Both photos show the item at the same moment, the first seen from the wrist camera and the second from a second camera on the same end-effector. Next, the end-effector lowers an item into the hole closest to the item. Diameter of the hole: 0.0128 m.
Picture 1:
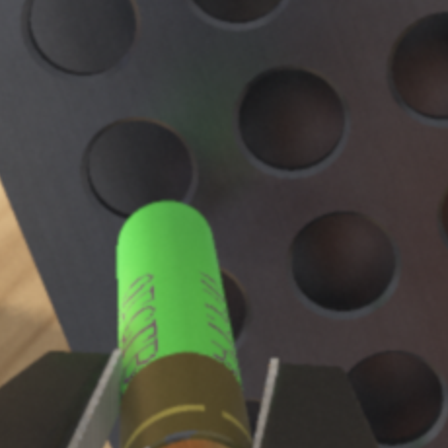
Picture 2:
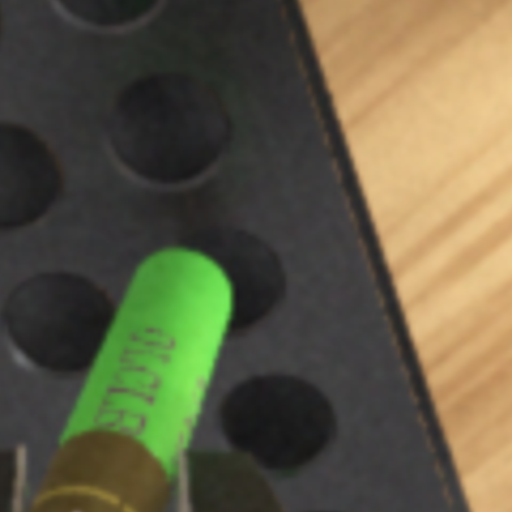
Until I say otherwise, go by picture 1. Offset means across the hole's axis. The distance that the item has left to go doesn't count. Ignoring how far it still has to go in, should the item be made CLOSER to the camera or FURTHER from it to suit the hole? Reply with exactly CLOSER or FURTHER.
CLOSER
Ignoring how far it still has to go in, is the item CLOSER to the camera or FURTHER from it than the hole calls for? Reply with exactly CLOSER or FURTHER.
FURTHER
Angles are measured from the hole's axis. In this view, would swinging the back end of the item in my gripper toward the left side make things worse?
No
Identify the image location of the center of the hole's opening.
(139, 173)
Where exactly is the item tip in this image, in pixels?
(165, 244)
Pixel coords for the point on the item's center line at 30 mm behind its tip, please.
(180, 393)
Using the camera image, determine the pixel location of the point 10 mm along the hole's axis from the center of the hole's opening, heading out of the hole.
(127, 206)
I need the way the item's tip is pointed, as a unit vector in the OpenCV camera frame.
[-0.15, -0.19, 0.97]
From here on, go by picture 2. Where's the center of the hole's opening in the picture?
(222, 284)
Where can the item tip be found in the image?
(182, 292)
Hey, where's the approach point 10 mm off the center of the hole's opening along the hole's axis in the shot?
(220, 332)
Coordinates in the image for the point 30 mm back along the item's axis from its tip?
(116, 465)
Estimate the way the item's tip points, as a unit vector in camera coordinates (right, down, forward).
[0.24, -0.29, 0.93]
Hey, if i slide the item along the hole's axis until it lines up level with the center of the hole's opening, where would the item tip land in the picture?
(186, 246)
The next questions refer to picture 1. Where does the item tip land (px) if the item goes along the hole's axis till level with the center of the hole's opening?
(174, 209)
